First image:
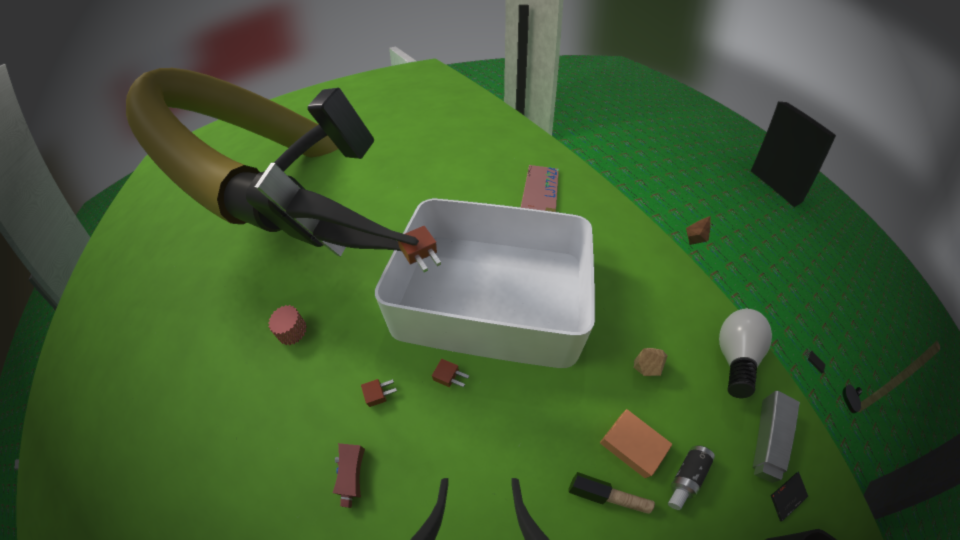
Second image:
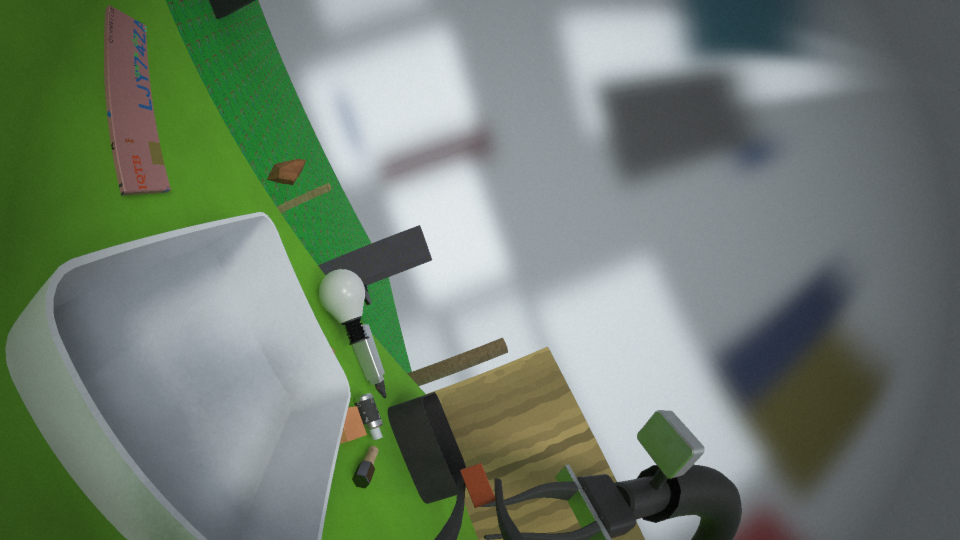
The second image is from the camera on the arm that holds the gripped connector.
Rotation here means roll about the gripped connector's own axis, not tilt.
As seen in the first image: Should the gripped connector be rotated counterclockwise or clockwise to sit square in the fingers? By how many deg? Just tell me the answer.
counterclockwise, 21°
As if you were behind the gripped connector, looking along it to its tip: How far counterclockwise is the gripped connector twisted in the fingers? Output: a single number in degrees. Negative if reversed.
21
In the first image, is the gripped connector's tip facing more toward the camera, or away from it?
toward
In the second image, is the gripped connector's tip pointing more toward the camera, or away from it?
away
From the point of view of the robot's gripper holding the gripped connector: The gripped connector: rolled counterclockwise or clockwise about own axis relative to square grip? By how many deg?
counterclockwise, 21°
